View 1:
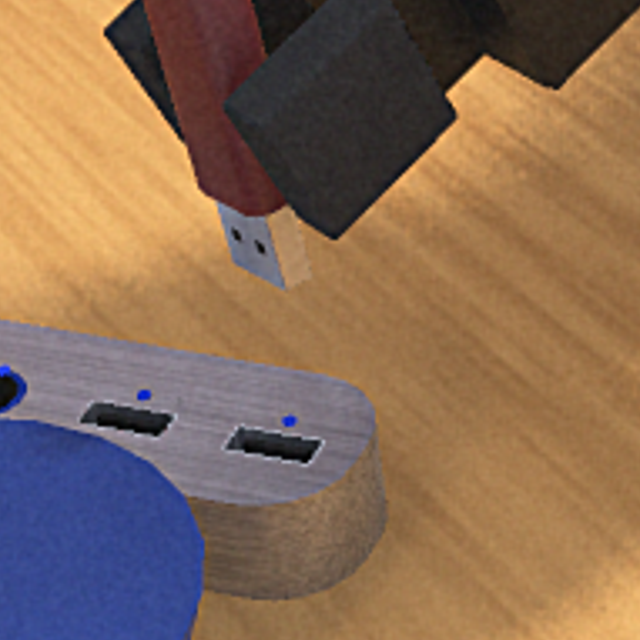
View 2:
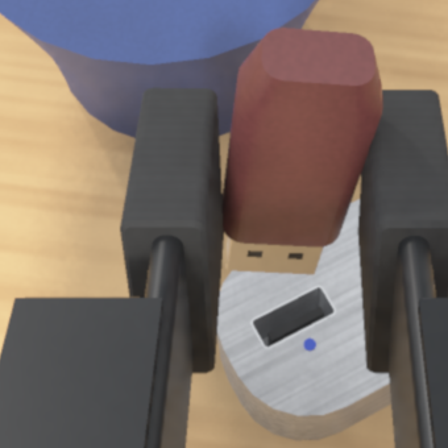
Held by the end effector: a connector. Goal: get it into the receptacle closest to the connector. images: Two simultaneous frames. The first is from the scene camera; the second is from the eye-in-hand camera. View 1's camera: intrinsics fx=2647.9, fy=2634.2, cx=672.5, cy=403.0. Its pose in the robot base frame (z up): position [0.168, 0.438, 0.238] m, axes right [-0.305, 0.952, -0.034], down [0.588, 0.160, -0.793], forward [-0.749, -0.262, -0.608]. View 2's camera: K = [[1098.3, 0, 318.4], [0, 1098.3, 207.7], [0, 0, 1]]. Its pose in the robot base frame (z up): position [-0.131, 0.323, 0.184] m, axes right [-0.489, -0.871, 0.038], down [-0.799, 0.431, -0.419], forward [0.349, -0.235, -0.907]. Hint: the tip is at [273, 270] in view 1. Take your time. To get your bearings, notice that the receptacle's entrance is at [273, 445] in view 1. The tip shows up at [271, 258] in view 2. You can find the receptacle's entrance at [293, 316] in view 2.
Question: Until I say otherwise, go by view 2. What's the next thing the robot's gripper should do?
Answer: Swing the connector's upper end 6° left and 4° towards the camera, pivoting on its tip. Turn it 29° counterclockwise, as seen from its upper end. Move the connector 3.5 mm right and 2.0 mm away from the camera. Then slide it straight in.
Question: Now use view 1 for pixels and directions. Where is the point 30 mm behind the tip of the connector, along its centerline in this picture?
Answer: [215, 66]
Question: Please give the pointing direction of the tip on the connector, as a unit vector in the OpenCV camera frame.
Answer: [0.15, 0.80, 0.58]
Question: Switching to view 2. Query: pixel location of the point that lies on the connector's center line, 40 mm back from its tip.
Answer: [310, 90]
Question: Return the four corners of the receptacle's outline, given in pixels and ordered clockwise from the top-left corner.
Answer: [251, 321], [319, 286], [335, 312], [266, 348]
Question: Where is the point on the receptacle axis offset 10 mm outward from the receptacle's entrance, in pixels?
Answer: [294, 295]
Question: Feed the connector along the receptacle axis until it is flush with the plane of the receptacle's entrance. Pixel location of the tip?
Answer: [271, 328]
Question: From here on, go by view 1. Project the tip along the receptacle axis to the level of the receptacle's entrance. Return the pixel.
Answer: [300, 450]
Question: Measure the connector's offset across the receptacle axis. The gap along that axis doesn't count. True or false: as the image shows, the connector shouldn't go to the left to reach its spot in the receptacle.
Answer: False
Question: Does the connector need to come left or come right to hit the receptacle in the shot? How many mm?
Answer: Left, 3.5 mm
